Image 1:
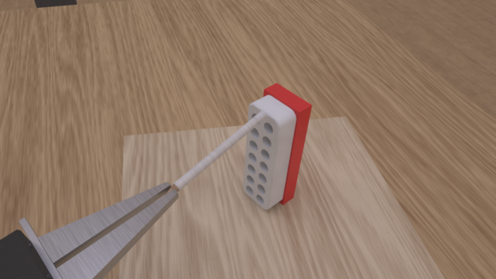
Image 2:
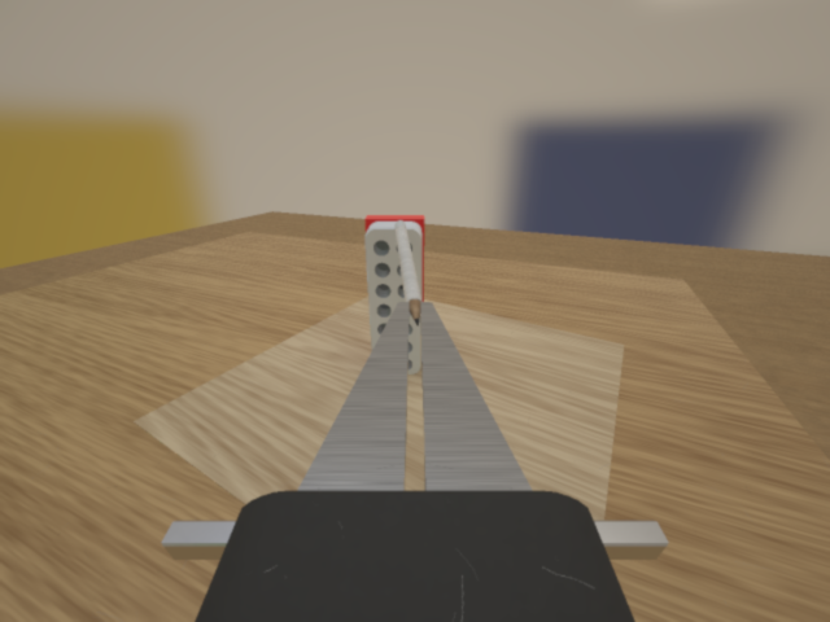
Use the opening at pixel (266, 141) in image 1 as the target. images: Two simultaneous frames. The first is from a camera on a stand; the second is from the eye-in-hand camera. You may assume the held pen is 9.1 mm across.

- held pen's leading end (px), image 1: (264, 113)
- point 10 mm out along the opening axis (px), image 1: (260, 145)
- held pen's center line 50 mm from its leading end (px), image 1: (231, 141)
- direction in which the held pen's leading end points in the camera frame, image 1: [0.67, -0.57, 0.47]
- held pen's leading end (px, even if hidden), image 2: (400, 225)
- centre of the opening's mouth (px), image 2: (404, 270)
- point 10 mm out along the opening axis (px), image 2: (404, 273)
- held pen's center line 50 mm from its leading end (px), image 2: (404, 249)
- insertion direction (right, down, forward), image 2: [0.00, -0.42, 0.91]
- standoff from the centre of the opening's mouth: 5.8 mm
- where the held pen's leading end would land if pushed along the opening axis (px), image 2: (400, 224)
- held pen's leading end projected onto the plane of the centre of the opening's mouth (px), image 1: (268, 111)

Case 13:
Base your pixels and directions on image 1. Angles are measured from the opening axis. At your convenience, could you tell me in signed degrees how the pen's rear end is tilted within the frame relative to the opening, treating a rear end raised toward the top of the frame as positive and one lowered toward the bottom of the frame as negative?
-10°

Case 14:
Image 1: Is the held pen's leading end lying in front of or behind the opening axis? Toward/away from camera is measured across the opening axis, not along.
in front

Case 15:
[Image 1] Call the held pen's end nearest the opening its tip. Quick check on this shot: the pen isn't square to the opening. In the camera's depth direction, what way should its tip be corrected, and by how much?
Away from the camera, 3°

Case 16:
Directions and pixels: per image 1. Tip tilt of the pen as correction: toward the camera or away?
As correction, the tip should be tilted 3° away from the camera.

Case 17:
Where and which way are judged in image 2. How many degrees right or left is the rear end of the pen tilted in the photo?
6° right.

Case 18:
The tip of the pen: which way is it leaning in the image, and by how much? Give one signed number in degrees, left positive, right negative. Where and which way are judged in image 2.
6°
